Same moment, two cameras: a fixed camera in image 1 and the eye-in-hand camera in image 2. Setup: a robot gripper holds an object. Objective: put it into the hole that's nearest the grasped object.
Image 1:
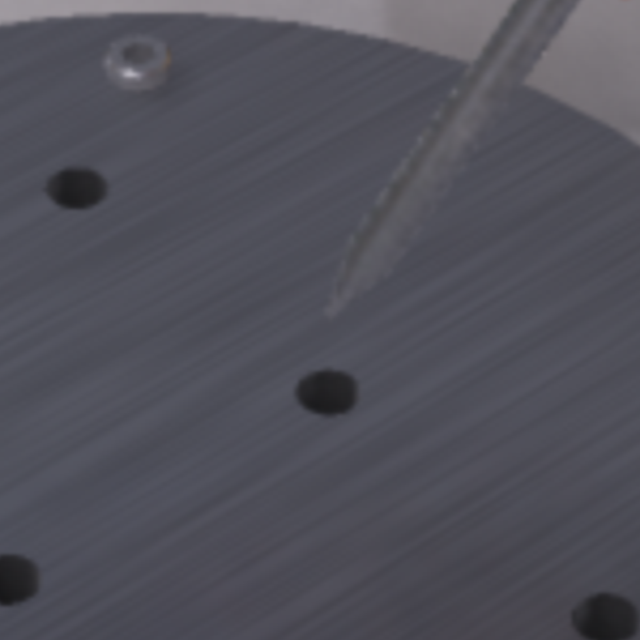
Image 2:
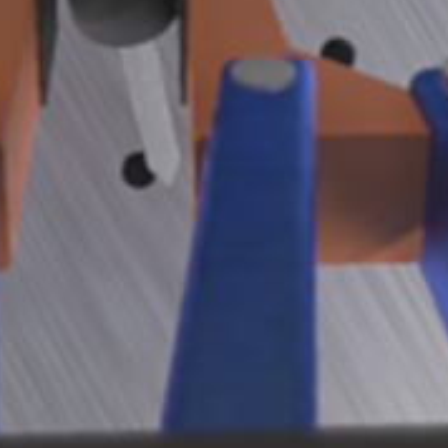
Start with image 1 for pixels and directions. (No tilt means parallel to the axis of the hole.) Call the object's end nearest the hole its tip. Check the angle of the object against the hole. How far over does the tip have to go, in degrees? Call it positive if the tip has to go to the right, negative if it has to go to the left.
+30°
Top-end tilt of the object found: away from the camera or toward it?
The top end is tilted 16° away from the camera.
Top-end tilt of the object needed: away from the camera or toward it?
The top end needs tilting 16° toward the camera.
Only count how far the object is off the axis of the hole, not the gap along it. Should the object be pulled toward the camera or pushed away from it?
pushed
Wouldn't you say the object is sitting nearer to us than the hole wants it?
Yes
